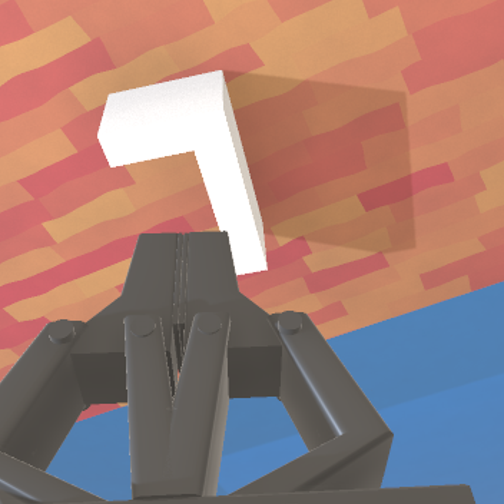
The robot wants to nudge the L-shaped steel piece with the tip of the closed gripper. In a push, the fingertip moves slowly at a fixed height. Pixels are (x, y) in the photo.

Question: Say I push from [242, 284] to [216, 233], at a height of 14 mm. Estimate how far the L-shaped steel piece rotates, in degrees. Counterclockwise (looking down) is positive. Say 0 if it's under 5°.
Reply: 0
